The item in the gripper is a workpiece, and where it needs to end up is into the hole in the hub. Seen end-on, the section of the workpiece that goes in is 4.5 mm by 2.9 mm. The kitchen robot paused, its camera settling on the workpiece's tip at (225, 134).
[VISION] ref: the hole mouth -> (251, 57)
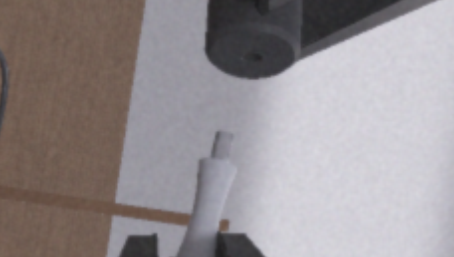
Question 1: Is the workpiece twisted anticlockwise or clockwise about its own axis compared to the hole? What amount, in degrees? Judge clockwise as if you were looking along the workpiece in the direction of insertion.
Can't tell exactly from this view: somewhere between 24° clockwise and 22° anticlockwise. I'd look again from closer, or from another side.
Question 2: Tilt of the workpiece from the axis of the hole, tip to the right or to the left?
right
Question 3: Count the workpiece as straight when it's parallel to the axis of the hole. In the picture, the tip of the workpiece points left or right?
right
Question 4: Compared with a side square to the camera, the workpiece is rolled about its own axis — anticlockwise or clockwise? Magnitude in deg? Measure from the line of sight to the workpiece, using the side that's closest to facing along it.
Hard to tell from this view: probably between 36° clockwise and 11° anticlockwise. A closer look or another angle would help.
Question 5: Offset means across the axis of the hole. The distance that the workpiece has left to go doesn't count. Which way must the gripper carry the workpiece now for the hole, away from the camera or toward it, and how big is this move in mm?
Away from the camera, 5 mm.
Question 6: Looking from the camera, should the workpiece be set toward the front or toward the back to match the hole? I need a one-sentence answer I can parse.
It should be set toward the back.
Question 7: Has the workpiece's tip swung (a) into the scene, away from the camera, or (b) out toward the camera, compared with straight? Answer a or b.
b
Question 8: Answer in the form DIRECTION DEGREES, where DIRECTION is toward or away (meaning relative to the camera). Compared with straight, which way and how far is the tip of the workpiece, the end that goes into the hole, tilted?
toward 3
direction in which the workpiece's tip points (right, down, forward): [0.22, -0.94, 0.26]
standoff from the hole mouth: 25 mm
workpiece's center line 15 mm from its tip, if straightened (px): (222, 192)
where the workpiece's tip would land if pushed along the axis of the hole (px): (230, 45)
